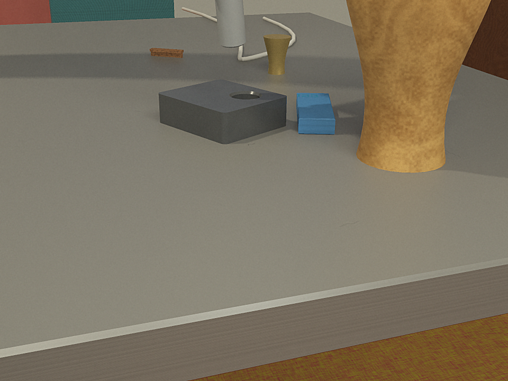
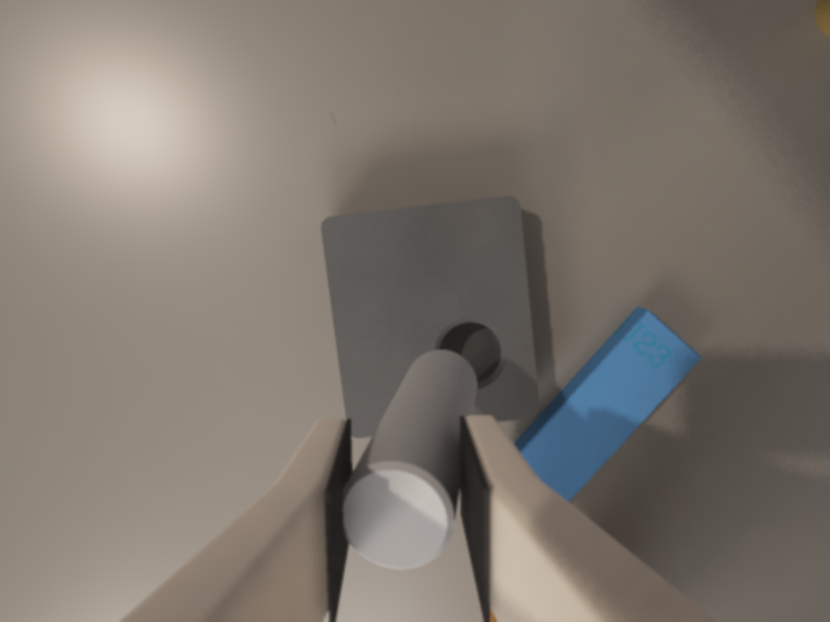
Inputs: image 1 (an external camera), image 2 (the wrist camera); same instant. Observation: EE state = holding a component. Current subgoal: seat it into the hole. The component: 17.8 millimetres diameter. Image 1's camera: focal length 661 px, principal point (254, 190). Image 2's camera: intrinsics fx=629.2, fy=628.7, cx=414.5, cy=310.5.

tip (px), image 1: (232, 43)
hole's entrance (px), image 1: (245, 95)
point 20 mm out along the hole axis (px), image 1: (245, 66)
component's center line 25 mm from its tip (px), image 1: (229, 5)
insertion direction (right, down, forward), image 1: [-0.01, 0.92, 0.39]
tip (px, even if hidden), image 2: (441, 382)
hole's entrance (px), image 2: (470, 354)
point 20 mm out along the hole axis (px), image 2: (478, 366)
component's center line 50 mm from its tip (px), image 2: (411, 470)
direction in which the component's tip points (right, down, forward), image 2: [0.15, -0.19, 0.97]
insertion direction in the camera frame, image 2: [-0.02, -0.11, 0.99]
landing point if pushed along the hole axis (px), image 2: (434, 355)
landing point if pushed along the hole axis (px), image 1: (233, 97)
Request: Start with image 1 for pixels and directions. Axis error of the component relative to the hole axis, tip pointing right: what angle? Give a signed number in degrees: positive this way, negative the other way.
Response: +4.8
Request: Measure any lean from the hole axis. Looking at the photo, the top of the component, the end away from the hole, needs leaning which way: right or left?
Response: right
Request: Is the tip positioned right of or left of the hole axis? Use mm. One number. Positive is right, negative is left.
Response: -8.6
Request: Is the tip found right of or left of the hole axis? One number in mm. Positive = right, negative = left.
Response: -8.6
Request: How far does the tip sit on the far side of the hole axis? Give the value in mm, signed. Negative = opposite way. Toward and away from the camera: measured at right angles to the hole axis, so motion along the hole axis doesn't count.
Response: -7.4
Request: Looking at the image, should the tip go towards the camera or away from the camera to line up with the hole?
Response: away
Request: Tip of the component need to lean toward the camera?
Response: Yes
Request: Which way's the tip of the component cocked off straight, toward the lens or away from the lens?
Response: Away
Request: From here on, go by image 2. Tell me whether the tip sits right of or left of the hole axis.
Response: left
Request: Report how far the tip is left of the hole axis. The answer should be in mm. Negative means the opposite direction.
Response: +11.3
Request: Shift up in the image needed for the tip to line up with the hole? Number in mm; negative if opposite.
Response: +0.6
